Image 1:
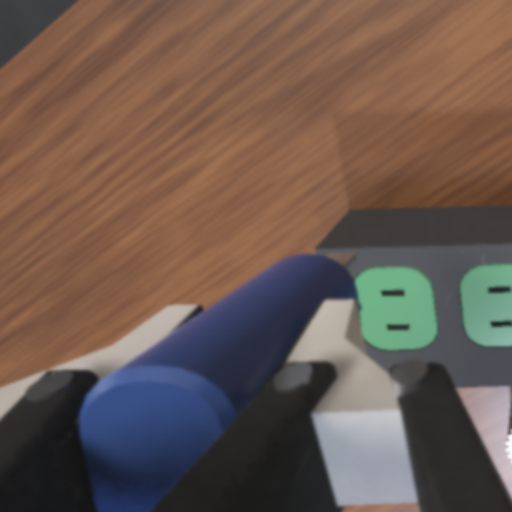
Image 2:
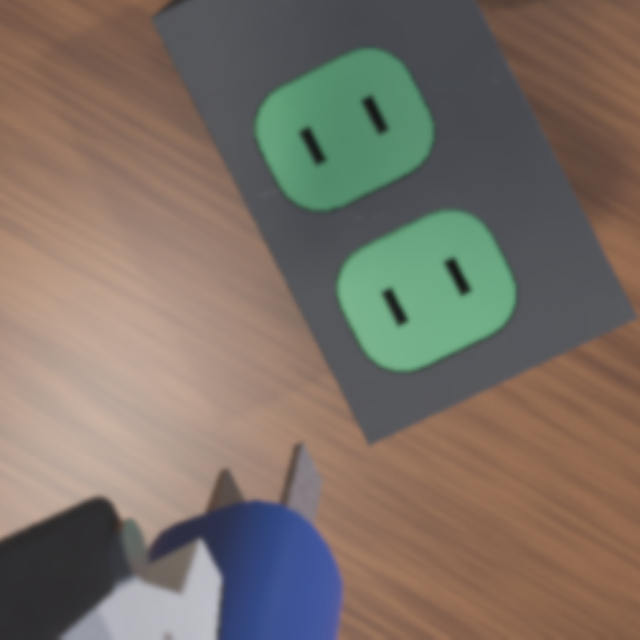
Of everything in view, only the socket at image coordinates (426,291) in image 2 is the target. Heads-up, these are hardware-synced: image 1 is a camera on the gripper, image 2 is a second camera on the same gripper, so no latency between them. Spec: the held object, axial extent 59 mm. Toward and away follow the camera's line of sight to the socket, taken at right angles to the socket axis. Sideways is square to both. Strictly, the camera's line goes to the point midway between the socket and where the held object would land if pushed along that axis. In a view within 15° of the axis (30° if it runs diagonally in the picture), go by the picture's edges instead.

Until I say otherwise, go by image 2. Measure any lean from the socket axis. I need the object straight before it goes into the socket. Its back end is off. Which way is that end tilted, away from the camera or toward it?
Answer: Away from the camera.

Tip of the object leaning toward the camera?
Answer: Yes

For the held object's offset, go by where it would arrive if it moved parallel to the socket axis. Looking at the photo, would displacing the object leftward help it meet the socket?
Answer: No

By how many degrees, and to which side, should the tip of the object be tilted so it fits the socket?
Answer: 10° to the left

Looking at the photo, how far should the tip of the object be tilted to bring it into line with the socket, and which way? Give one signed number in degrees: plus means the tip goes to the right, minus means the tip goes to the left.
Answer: -10°

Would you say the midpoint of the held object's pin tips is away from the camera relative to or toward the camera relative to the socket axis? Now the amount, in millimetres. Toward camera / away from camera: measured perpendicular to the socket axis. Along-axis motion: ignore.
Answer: Away, 11 mm

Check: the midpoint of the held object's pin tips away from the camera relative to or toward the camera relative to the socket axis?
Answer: Away
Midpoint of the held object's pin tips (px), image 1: [346, 281]
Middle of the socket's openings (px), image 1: [395, 310]
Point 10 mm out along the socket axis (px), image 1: [385, 330]
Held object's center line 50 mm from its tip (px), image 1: [208, 419]
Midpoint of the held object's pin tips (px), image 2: [271, 473]
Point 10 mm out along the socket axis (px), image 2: [433, 321]
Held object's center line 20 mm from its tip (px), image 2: [236, 596]
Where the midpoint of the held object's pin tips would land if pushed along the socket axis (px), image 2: [280, 358]
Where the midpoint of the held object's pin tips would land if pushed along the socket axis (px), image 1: [384, 225]

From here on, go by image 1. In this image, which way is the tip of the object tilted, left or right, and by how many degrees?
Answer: Right, 5 degrees

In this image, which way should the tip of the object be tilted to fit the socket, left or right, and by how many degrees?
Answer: Left, 5 degrees
